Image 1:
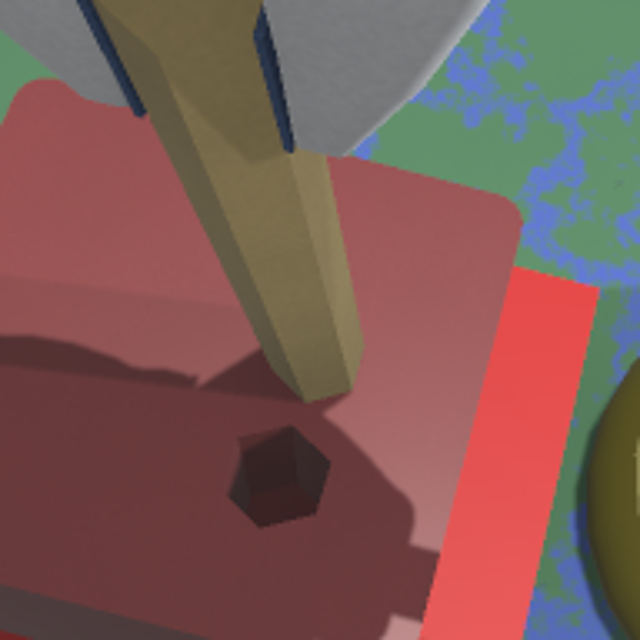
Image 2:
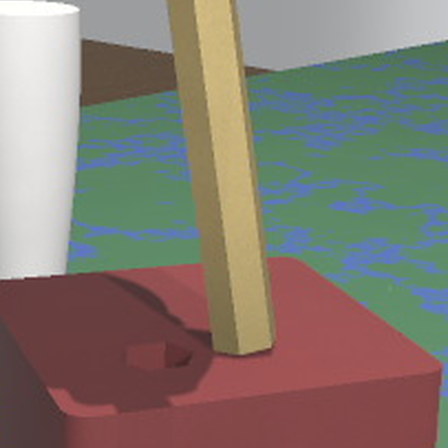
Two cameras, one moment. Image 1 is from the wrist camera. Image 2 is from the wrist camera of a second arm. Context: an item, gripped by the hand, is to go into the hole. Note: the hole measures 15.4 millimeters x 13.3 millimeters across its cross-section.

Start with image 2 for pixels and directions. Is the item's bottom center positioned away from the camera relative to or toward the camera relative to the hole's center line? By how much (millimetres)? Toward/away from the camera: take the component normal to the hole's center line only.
away, 5.2 mm
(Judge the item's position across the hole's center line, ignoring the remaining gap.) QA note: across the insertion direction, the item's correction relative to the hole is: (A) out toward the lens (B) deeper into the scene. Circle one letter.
A
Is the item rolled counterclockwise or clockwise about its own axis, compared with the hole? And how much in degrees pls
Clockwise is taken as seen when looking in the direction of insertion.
0 degrees
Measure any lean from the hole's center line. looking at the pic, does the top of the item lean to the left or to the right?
left
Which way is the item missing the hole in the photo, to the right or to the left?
It's missing it to the right.
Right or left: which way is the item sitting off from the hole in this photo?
right
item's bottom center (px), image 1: (318, 358)
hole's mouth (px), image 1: (276, 475)
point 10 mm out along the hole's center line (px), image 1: (272, 450)
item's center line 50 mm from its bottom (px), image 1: (264, 200)
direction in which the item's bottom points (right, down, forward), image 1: [0.00, 0.20, 0.98]
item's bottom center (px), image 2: (245, 342)
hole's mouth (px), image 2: (156, 355)
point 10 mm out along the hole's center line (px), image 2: (157, 306)
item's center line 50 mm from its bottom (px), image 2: (213, 90)
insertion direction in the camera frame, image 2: [-0.06, 0.95, 0.32]
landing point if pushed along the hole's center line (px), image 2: (245, 347)
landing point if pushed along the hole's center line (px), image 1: (319, 361)
